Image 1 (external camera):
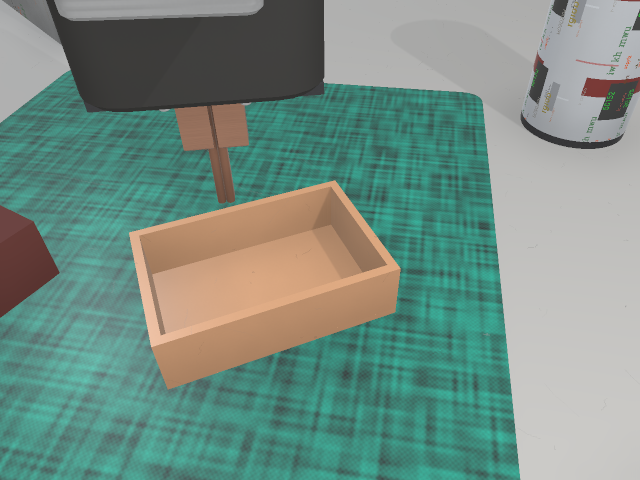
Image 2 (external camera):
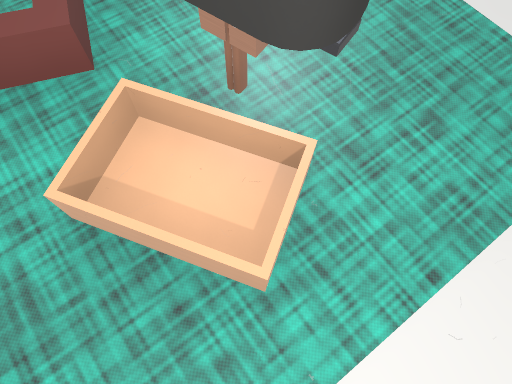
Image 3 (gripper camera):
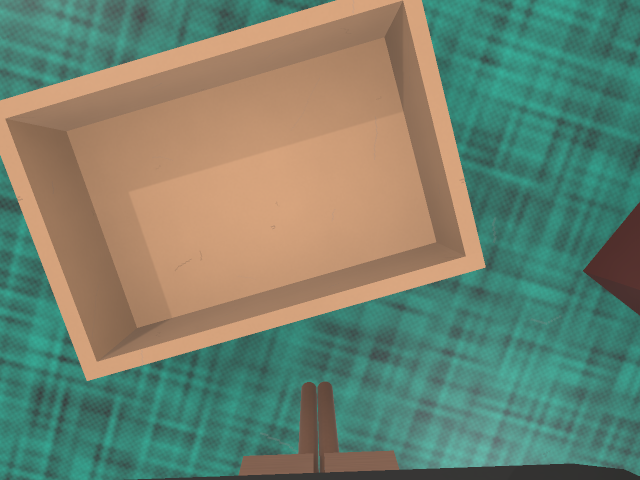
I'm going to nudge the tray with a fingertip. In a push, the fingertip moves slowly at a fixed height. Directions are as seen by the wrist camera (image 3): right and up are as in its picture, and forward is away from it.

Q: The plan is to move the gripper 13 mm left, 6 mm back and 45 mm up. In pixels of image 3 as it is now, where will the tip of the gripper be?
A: (267, 239)

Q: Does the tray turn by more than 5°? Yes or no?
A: No

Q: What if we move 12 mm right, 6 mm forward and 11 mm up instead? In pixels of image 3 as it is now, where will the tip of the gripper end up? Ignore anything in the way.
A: (356, 352)
